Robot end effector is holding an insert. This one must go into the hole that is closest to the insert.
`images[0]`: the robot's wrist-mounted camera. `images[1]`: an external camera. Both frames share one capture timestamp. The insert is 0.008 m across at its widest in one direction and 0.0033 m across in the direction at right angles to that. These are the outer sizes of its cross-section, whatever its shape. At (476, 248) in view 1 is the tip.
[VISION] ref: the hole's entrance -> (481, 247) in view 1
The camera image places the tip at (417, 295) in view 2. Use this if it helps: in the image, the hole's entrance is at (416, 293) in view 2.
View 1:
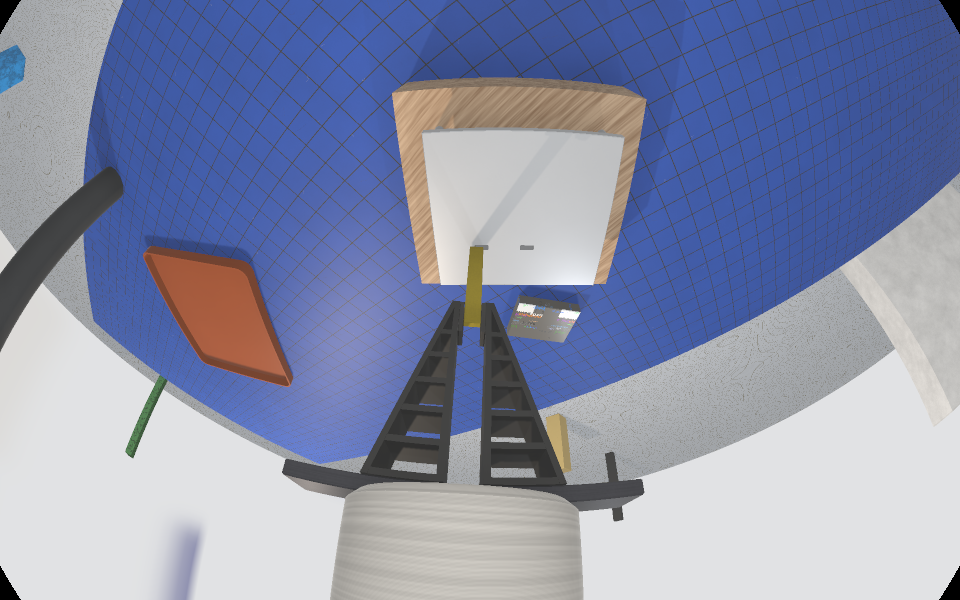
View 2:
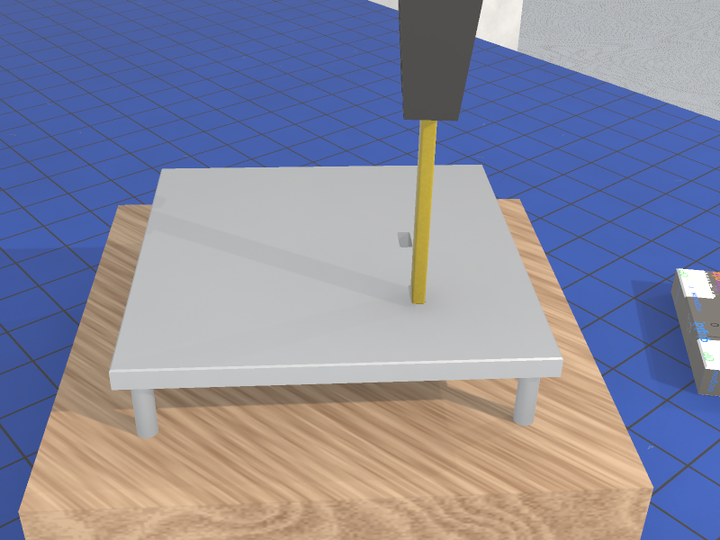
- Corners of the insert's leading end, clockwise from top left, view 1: (469, 246), (483, 246), (483, 251), (469, 250)
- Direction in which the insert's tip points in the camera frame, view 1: [0.03, -0.70, 0.71]
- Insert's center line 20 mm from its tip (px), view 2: (422, 224)
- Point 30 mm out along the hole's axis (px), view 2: (423, 186)
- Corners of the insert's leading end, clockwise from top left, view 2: (410, 286), (423, 286), (424, 304), (411, 304)
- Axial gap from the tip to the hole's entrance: 1.4 mm
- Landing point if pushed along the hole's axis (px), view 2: (417, 300)
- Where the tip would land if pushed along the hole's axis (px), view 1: (476, 247)
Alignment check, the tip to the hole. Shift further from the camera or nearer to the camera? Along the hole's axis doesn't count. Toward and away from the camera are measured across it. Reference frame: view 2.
Further
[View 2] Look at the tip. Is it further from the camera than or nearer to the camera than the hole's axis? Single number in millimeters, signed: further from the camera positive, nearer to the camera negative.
-2.8
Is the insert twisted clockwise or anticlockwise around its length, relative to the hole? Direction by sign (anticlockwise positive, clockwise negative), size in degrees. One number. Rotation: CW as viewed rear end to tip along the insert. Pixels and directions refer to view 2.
-4.7
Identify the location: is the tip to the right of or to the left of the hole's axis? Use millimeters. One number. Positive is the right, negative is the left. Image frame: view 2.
0.3
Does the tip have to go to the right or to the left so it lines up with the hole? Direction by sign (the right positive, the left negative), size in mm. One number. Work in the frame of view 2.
-0.3
